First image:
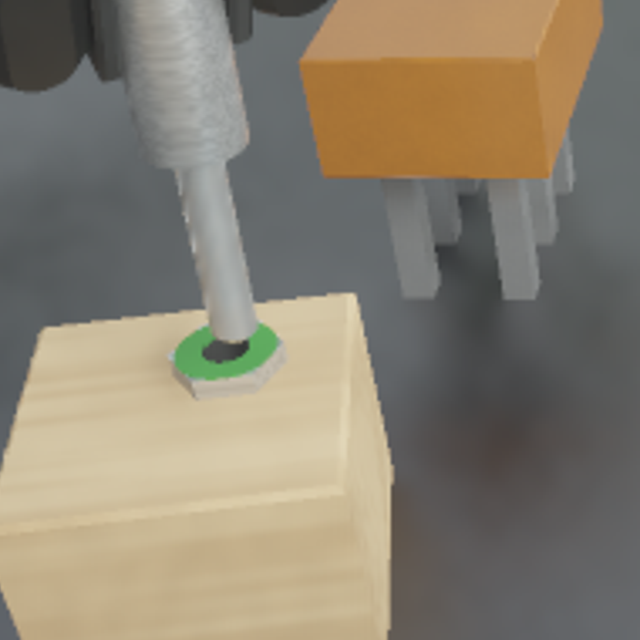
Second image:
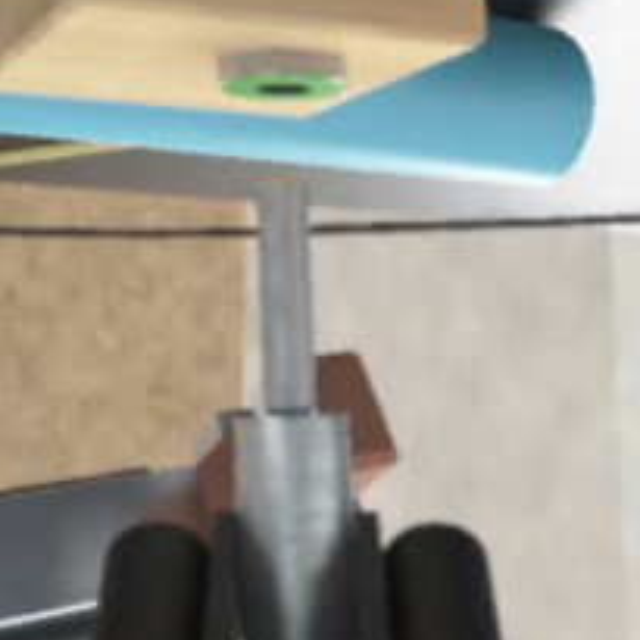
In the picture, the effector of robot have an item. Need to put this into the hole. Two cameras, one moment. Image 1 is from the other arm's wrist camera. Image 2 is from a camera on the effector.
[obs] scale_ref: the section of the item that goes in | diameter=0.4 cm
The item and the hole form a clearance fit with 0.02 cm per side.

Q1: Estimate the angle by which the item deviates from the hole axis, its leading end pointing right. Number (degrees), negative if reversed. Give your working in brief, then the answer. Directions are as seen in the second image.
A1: Leading end at [281, 179]
30 mm back along its center line: [297, 582]
If it were straight, that would be at [280, 583]
The difference has a component of 16.7 px right
At about 13.57 px/mm, that's 16.7 / 13.57 = 1.2 mm
Its rear end leans asin(1.2 / 30) = 2° that way, so its leading end points left
Answer: -2
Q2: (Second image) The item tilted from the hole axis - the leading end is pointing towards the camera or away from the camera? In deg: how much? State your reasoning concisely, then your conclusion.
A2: If it were straight, the item would be seen about 82° from end-on
It's seen about 81° from end-on
Its rear end leans 82 - 81 = 1° towards the camera, so its leading end points away from the camera
Answer: 1 deg away
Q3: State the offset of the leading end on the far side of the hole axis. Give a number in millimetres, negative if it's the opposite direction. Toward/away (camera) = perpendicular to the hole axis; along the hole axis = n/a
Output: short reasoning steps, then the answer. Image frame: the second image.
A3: The second image: leading end at [281, 179], hole at [283, 89]
The first image: leading end at [235, 333], hole at [225, 349]
Let g be the gap along the axis, d the offset away from the second image's camera, and s the offset to the right in the second image
s ≈ -0.2 mm
In the second image it looks 7.1 mm out along the axis: 0.98 g + 0.2 d = 7.1
In the first image it looks 1.1 mm out along the axis: 0.84 g - 0.53 d + 0.1 s = 1.1
Solving: g = 5.8 mm, d = 7.1 mm
Answer: 7.1
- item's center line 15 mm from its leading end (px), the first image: [202, 177]
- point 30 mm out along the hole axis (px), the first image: [142, 41]
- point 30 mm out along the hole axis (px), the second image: [282, 508]
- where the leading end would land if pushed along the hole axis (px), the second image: [281, 107]
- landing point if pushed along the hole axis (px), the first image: [250, 388]
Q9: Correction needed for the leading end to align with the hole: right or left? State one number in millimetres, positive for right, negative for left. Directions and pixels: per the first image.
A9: -1.2
